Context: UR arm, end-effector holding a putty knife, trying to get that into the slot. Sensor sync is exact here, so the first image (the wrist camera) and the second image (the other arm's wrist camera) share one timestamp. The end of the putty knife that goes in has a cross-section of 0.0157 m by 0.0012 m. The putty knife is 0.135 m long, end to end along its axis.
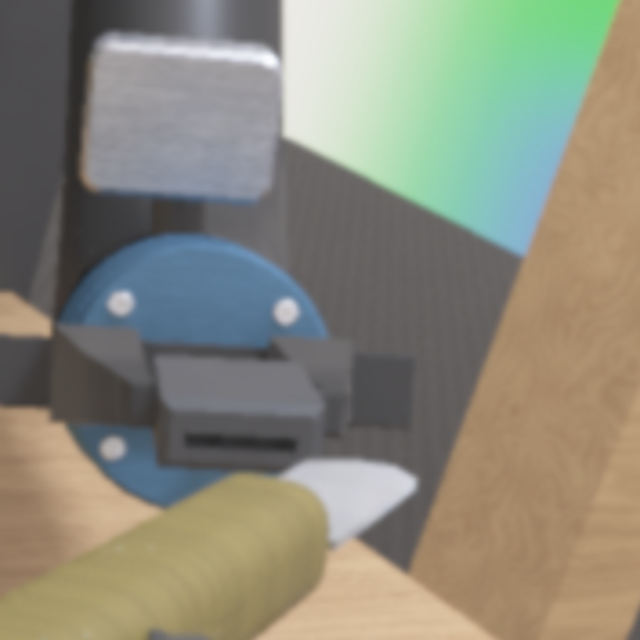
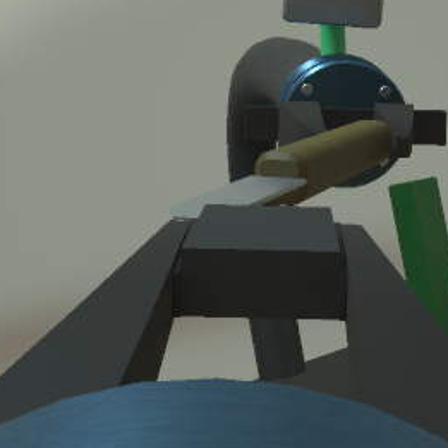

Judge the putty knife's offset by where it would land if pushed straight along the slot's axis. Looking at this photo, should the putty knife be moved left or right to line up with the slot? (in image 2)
It should be moved right.
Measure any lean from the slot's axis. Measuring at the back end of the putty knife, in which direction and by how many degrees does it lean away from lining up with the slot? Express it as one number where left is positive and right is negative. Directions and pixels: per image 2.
-22°
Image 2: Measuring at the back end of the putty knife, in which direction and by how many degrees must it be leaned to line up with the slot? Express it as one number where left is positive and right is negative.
+22°
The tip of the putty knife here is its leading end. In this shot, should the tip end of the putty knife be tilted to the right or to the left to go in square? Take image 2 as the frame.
It should be tilted to the right.
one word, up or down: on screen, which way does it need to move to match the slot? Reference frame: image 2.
down
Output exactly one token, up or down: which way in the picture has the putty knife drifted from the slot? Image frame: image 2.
up
